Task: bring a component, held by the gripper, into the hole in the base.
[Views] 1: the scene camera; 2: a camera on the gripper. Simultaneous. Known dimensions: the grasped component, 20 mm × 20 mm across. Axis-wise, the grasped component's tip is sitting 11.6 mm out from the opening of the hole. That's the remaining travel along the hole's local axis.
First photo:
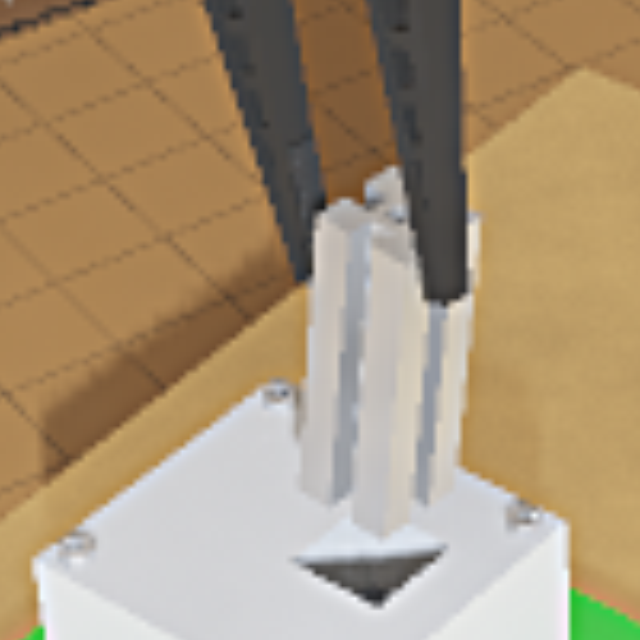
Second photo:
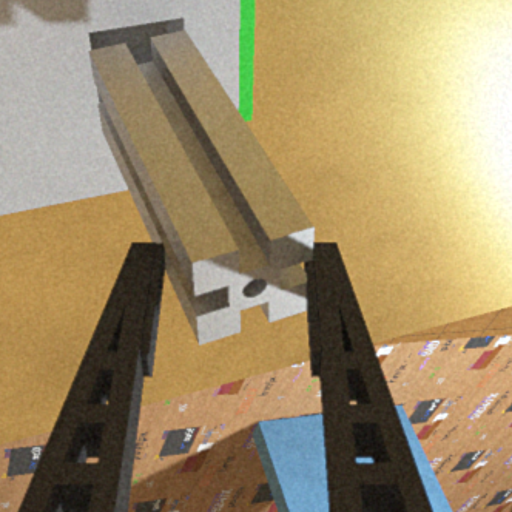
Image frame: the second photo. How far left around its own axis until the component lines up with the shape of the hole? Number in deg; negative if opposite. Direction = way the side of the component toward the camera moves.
0
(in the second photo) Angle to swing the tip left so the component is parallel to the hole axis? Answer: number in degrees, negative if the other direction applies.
-6
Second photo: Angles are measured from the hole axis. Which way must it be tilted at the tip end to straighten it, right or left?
right
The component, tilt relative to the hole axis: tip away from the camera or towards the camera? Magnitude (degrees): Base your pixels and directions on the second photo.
3 deg away
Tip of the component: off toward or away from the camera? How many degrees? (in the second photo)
Away, 3°
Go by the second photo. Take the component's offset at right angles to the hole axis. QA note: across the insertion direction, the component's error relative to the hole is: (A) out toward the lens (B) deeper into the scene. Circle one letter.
A
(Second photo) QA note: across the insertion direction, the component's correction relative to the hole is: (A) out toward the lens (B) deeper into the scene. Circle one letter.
B
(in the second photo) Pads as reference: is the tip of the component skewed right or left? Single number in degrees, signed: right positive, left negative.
-22
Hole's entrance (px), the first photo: (371, 554)
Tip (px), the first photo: (376, 489)
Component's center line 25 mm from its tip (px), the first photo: (385, 381)
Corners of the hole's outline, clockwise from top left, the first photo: (291, 561), (365, 502), (451, 546), (377, 607)
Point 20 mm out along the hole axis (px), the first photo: (365, 469)
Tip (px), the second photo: (142, 82)
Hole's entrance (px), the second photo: (140, 64)
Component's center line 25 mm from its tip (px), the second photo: (181, 153)
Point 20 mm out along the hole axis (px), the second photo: (161, 122)
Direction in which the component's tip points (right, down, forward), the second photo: [-0.38, -0.66, 0.64]
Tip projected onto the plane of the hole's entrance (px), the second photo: (131, 49)
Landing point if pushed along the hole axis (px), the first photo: (379, 537)
